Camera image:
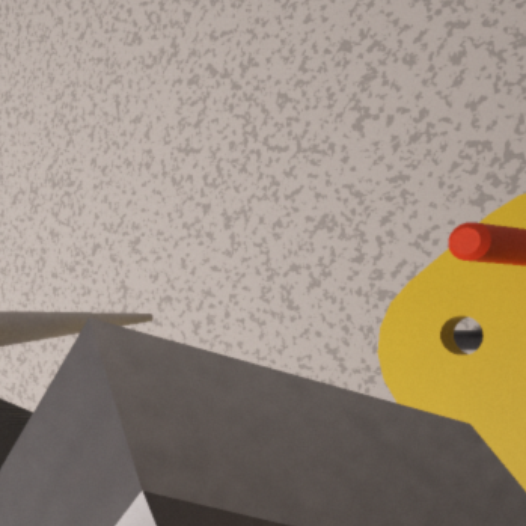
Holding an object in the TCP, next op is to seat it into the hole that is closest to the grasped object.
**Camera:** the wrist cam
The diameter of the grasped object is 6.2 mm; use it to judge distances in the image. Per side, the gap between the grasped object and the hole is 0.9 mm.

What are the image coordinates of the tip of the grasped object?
(150, 317)
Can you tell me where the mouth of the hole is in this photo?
(461, 335)
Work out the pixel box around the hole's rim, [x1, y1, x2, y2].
[440, 315, 483, 355]
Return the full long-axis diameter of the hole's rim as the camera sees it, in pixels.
43 px
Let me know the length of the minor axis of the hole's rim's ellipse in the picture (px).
39 px
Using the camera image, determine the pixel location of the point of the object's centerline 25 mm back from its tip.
(19, 327)
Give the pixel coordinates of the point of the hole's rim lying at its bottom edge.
(461, 355)
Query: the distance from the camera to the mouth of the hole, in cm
19.1 cm
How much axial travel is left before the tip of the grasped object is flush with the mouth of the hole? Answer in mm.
86.7 mm
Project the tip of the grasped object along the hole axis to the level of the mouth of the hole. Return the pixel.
(470, 323)
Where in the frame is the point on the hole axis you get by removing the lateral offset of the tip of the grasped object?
(141, 334)
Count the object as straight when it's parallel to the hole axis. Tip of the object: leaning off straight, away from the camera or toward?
Away
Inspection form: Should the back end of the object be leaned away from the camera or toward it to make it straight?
The back end should be leaned 5° away from the camera.
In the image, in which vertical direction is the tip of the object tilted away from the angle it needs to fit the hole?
Up
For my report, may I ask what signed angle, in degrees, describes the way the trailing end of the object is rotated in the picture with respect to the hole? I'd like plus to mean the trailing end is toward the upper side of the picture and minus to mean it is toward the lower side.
-4°
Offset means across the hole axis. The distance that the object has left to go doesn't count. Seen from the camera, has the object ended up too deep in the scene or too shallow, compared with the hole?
Too shallow
